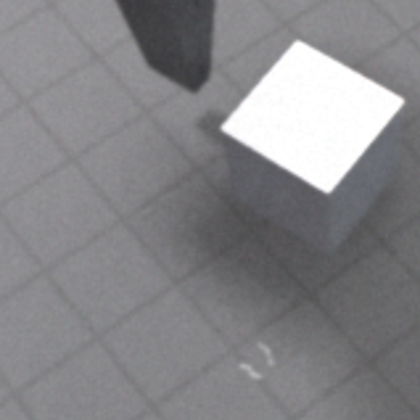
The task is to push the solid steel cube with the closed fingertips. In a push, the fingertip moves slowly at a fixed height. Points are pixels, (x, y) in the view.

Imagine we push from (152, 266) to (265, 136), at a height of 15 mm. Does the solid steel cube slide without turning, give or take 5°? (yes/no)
no
